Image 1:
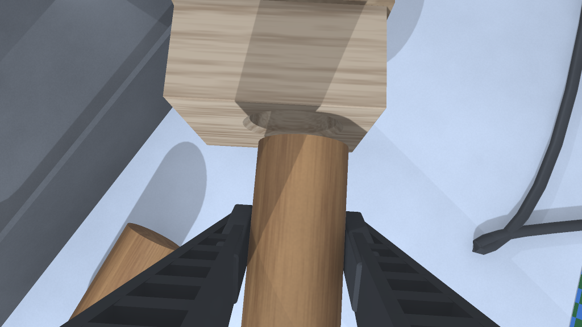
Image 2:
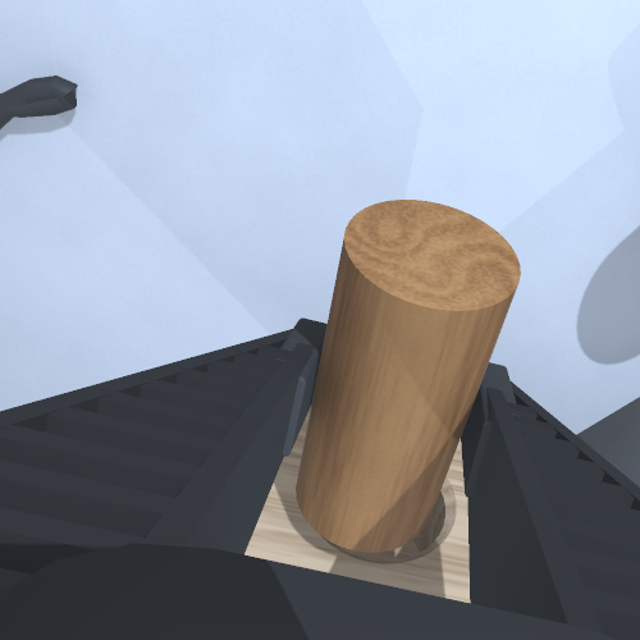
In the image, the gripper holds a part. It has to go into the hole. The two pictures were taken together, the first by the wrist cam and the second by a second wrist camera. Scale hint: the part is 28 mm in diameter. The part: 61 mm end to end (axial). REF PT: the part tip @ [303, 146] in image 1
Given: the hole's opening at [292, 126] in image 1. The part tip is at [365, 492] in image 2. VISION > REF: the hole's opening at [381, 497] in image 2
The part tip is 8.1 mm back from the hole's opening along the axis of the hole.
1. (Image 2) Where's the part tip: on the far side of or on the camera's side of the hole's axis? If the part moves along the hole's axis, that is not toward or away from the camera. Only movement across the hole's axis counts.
Camera's side
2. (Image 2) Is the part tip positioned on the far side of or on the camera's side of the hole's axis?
Camera's side
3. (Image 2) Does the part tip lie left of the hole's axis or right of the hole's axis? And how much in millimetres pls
3.3 mm left
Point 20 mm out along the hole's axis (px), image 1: [289, 186]
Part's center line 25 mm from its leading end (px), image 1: [297, 227]
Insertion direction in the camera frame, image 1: [0.05, -0.98, 0.19]
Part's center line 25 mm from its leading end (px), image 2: [389, 408]
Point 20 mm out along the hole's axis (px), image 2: [397, 434]
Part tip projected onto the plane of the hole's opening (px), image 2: [359, 517]
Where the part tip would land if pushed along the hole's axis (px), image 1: [304, 121]
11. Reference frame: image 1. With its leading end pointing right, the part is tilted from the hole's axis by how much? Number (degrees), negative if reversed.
1
